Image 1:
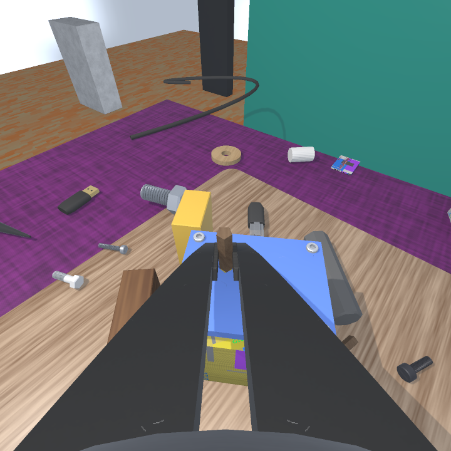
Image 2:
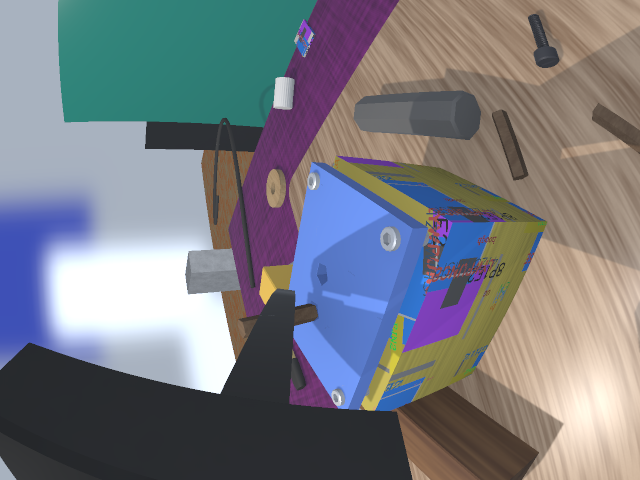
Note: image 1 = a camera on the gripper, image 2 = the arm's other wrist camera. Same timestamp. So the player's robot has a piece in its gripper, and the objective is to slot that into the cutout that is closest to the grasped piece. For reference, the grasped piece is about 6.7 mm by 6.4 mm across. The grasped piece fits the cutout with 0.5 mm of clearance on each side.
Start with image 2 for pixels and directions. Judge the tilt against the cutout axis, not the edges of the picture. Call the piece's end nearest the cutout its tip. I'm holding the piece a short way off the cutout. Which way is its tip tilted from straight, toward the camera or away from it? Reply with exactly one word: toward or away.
away
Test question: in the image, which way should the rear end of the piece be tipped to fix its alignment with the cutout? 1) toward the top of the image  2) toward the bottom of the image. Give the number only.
1
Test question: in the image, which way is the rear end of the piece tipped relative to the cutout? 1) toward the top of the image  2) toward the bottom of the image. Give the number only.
2
